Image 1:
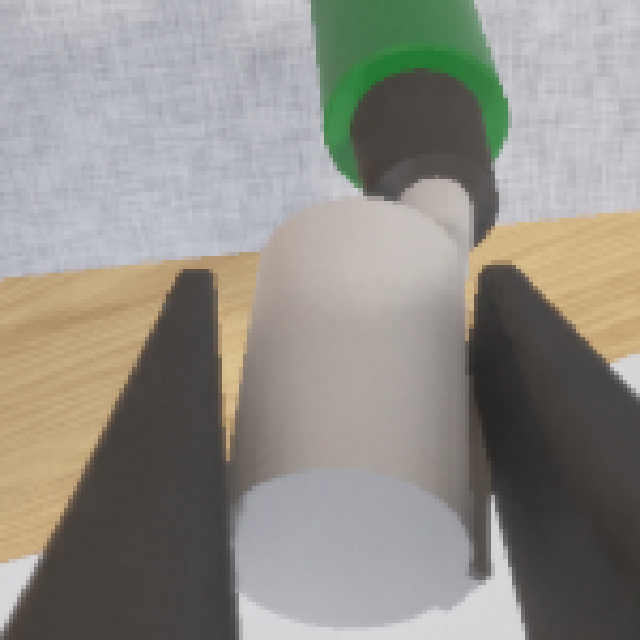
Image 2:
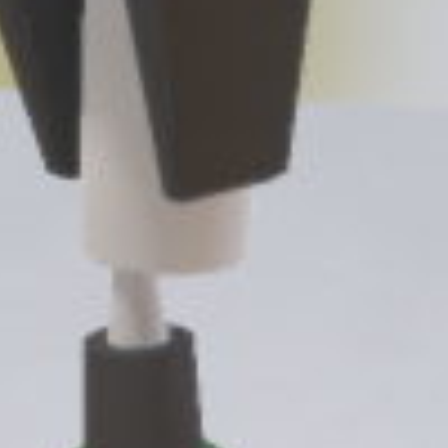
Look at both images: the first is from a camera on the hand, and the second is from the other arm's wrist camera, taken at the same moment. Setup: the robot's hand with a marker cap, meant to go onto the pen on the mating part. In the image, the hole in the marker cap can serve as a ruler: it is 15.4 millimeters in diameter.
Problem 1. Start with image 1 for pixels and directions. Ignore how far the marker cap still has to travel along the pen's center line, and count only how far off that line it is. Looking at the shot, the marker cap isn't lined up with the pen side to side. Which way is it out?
Left

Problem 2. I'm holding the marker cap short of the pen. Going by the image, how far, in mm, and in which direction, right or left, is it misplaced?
8 mm, left

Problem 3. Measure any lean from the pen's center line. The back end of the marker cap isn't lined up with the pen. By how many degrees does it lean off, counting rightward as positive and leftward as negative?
-6°

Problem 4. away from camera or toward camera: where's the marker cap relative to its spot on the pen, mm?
toward camera, 3 mm

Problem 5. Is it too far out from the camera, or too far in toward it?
Too far in toward the camera, 3 mm.
